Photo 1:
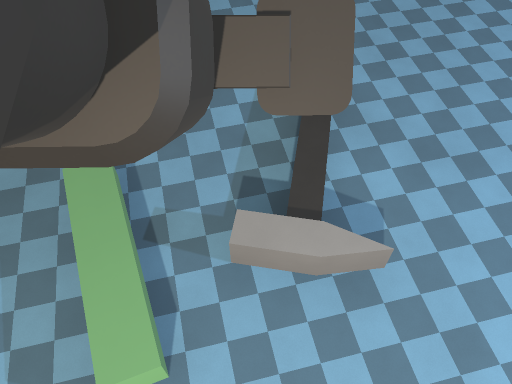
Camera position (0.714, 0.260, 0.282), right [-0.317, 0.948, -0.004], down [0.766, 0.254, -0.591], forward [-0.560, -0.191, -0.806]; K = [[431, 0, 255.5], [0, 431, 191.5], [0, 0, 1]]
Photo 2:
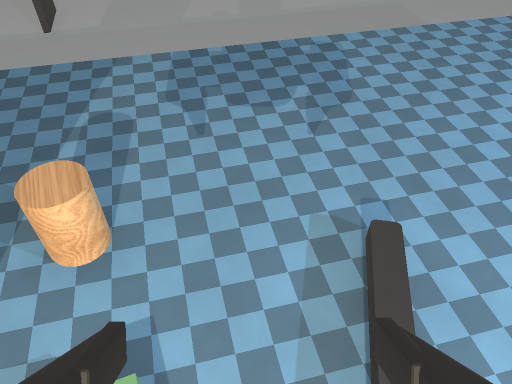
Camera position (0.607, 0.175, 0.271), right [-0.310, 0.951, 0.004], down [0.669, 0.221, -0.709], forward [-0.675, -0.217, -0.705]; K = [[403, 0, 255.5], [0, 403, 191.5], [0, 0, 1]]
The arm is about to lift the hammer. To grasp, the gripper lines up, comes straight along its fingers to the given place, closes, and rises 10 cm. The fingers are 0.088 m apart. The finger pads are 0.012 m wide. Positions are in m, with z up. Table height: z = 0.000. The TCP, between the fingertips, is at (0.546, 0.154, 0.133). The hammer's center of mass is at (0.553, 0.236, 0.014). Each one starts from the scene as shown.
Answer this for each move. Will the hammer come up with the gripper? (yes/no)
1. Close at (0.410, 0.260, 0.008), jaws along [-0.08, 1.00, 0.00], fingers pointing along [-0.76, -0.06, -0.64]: no
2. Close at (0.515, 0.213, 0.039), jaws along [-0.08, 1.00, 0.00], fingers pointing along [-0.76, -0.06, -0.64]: no
